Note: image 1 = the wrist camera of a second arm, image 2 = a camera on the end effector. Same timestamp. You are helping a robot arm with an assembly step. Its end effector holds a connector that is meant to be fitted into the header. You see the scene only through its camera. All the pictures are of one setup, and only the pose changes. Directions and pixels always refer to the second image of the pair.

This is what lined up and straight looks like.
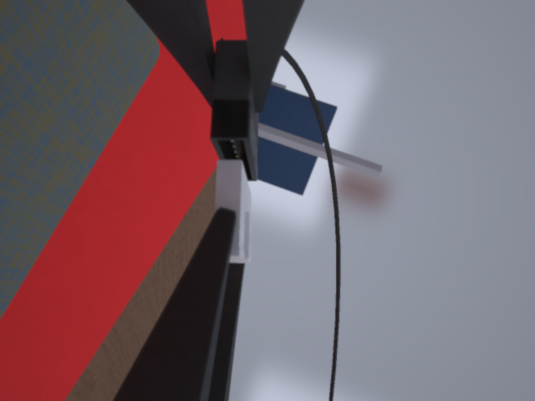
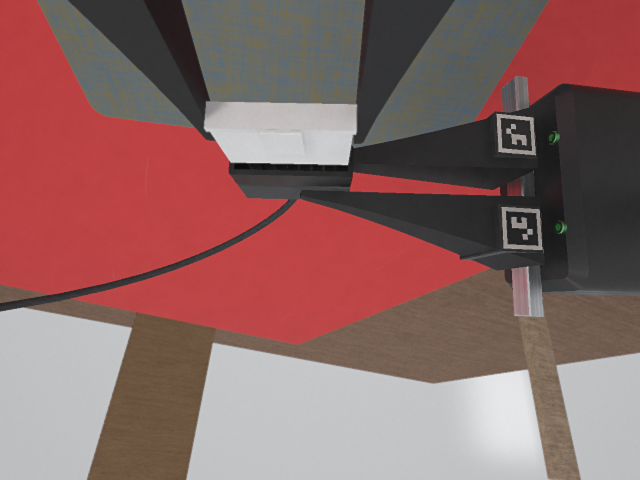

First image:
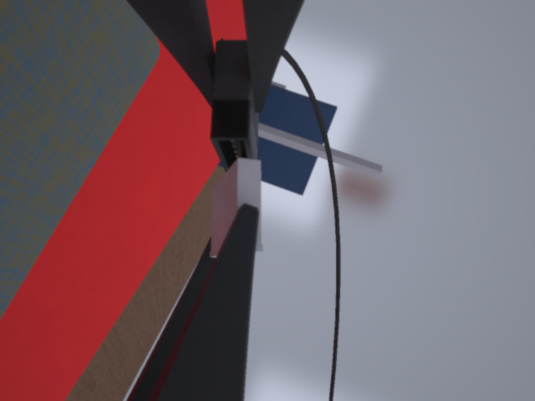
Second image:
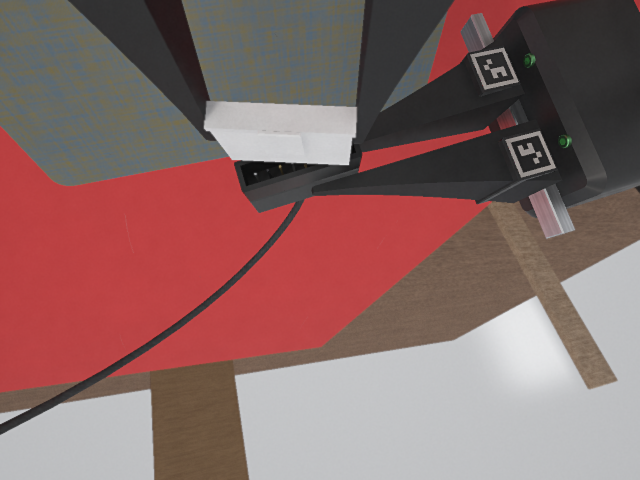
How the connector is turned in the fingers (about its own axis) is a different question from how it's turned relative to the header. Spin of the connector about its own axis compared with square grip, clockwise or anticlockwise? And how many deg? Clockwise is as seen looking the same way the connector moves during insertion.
clockwise, 2°

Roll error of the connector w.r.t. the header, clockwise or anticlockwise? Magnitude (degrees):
clockwise, 21°

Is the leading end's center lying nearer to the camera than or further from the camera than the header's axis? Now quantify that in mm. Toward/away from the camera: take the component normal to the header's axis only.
further, 1.2 mm

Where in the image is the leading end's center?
(290, 152)

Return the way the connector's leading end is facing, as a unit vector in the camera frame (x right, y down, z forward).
[0.03, 0.14, 0.99]

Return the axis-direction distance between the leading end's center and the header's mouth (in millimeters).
3.8 mm

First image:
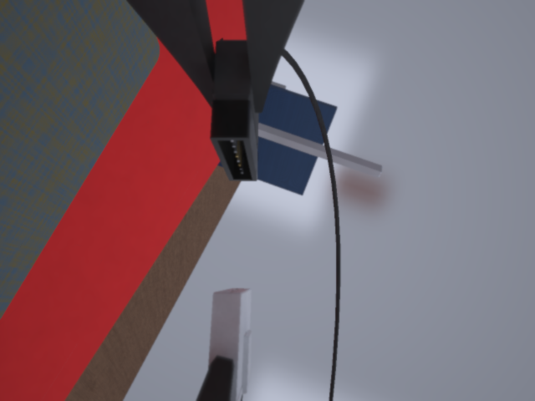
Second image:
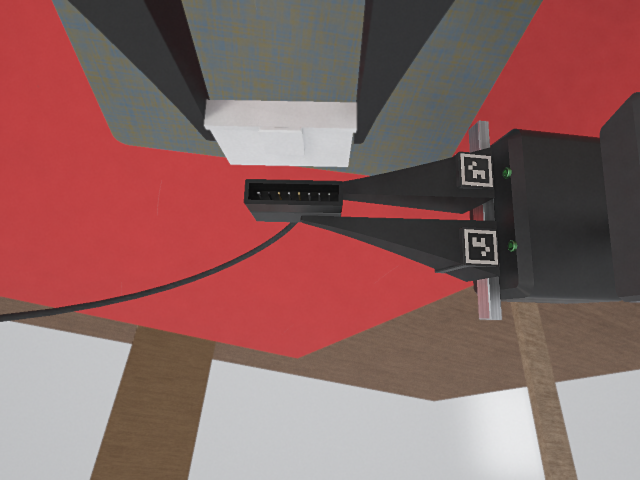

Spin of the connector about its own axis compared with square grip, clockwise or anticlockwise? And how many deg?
0°

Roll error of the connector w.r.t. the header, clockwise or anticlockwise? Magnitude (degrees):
0°

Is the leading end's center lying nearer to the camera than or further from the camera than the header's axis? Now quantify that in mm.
nearer, 1.5 mm

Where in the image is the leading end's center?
(289, 156)

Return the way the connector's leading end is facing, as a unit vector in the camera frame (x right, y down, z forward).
[0.01, 0.23, 0.97]

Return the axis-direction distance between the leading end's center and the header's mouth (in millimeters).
39.7 mm

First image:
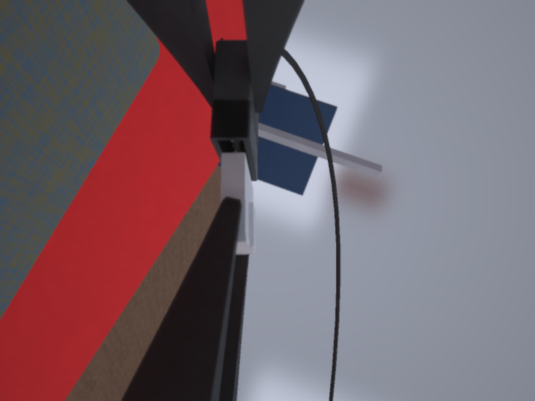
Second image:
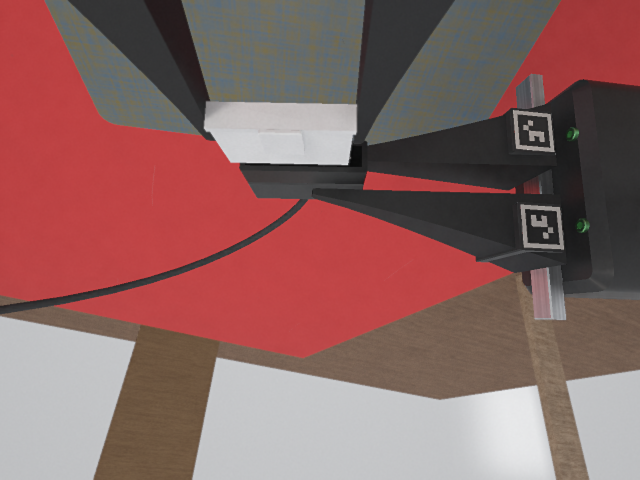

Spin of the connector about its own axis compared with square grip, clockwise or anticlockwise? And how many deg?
0°

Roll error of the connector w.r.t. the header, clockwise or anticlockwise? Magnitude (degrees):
0°

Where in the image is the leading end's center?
(289, 153)

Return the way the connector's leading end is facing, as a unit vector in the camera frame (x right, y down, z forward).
[0.01, 0.17, 0.99]

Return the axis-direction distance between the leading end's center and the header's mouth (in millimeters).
1.8 mm

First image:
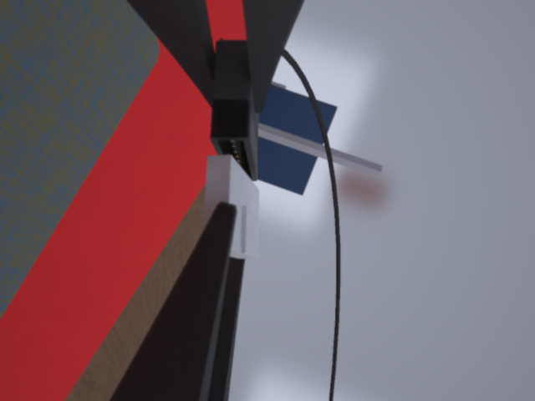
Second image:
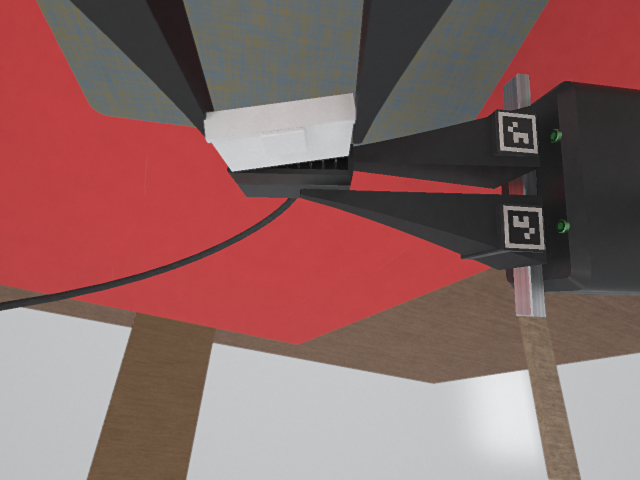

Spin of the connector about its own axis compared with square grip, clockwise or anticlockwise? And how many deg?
anticlockwise, 9°

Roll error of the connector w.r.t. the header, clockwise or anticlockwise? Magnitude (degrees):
anticlockwise, 9°

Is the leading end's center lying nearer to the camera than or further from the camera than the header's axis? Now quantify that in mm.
0.0 mm

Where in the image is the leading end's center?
(289, 153)

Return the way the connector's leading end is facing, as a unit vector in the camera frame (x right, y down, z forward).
[0.01, 0.17, 0.99]

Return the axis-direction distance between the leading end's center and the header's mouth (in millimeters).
3.9 mm

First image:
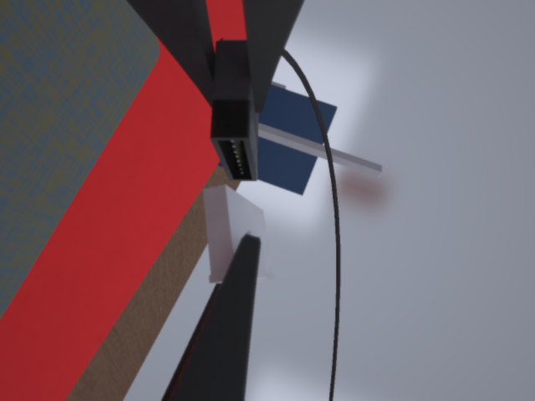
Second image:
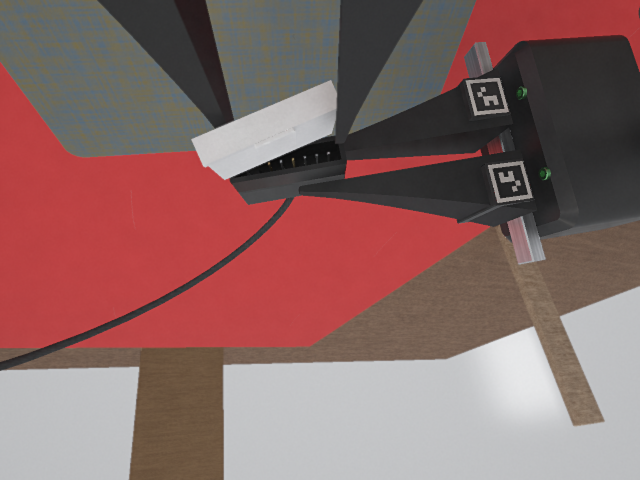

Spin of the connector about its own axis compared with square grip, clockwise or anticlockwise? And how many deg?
anticlockwise, 26°

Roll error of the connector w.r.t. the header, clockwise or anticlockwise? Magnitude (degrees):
anticlockwise, 14°

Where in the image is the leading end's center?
(274, 147)

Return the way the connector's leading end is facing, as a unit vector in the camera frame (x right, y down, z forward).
[-0.06, 0.02, 1.00]

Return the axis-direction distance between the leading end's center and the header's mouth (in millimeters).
11.9 mm
